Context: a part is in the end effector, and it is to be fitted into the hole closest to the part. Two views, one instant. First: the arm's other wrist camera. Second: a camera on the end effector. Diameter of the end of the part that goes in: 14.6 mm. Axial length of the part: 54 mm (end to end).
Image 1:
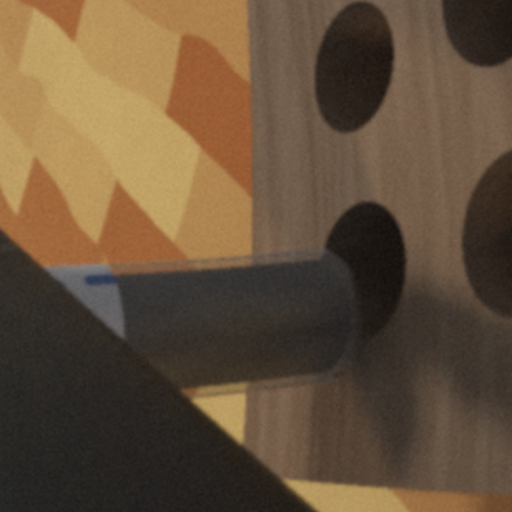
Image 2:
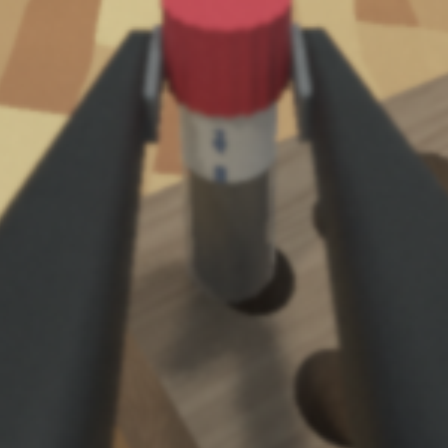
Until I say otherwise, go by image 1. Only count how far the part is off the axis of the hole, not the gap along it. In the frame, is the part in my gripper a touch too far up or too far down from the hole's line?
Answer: down
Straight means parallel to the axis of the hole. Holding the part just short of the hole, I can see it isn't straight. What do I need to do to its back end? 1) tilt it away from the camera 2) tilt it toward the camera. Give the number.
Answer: 2
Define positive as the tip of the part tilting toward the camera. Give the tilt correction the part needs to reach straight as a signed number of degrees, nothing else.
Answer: -9
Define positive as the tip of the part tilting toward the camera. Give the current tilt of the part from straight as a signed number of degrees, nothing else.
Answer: 9
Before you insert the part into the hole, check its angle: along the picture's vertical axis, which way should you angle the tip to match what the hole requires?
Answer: Down
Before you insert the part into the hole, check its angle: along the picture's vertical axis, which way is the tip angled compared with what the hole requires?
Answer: Up
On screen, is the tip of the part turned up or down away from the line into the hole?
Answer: up
